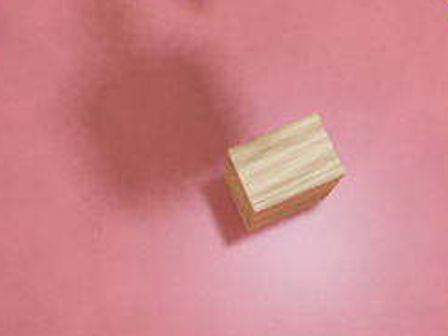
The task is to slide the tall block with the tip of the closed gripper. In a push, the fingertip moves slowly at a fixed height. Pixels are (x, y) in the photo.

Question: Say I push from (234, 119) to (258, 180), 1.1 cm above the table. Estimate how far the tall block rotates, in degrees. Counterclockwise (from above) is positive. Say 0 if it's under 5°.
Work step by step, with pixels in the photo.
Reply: In the photo, it goes mostly down.
The center of mass is at (280, 176). Projected to the push's height, it's at (276, 185).
The push's line passes left of the center of mass.
Pushing down, left of the center of mass, turns it counterclockwise.
Answer: 22
